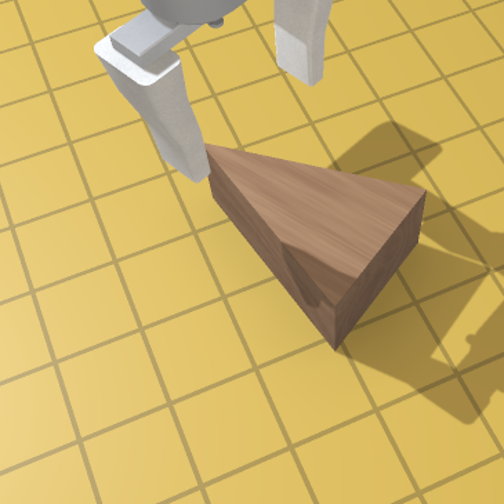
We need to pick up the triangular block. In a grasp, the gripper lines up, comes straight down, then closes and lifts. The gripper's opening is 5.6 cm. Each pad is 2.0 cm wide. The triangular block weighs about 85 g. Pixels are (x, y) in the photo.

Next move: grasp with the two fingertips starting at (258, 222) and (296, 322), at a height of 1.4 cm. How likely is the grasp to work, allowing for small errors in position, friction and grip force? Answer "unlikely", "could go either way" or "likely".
unlikely
